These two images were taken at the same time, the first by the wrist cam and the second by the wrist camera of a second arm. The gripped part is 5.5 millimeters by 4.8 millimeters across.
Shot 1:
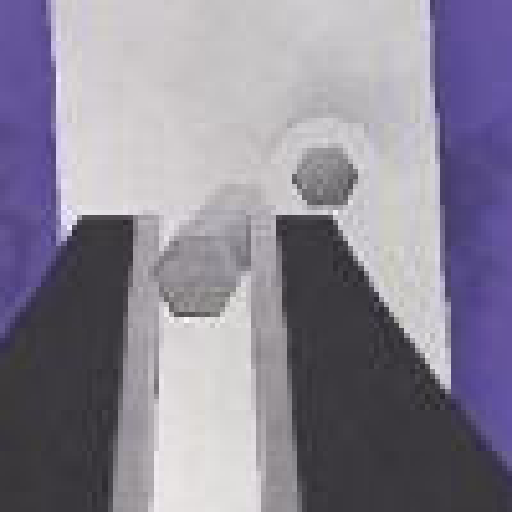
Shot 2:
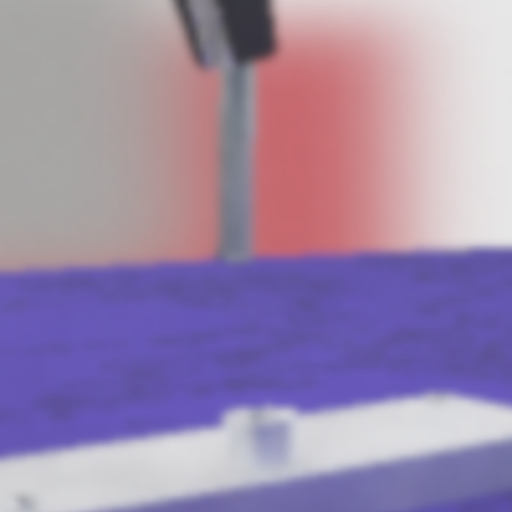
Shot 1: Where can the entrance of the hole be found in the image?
(325, 177)
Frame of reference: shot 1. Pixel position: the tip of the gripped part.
(241, 215)
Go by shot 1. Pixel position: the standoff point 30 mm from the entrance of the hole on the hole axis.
(340, 239)
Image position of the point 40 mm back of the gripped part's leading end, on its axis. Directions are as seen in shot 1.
(198, 274)
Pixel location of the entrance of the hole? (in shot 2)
(260, 415)
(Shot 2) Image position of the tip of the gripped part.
(234, 262)
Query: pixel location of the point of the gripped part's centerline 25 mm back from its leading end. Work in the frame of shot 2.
(237, 96)
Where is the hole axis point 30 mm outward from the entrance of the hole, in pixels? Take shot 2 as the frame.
(252, 209)
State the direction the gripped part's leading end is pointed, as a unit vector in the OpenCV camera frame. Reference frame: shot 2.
[-0.01, 1.00, 0.05]
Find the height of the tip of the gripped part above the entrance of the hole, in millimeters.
22.0 mm
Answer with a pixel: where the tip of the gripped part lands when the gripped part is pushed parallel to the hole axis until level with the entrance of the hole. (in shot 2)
(240, 407)
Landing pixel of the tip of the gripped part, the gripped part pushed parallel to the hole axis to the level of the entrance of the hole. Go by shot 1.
(242, 173)
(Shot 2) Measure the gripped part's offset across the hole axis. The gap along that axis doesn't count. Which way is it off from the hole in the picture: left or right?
Left
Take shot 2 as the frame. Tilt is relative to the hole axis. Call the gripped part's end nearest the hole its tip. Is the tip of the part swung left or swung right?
It's swung left.
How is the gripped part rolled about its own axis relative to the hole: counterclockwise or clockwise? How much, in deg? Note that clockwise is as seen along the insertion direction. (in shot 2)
Clockwise, 3°
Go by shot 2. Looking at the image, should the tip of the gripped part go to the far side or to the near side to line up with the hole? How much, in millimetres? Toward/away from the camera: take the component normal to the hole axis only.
Near side, 7.0 mm
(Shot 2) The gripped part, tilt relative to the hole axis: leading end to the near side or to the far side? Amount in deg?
Near side, 5°
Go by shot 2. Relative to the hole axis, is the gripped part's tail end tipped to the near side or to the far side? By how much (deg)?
Far side, 5°
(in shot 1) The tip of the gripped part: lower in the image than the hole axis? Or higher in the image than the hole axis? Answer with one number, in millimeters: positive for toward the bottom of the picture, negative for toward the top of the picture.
-0.4
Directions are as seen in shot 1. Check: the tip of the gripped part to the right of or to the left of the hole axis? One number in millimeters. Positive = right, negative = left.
-7.6
